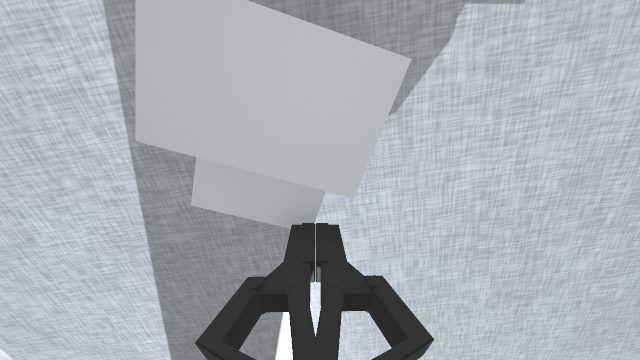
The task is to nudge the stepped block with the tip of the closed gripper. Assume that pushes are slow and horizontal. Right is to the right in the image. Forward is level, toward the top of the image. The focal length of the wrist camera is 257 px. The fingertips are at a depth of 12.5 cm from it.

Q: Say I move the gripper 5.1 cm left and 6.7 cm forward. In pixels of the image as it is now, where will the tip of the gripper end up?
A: (175, 87)

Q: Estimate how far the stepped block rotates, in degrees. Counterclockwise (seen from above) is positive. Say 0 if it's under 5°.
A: -9
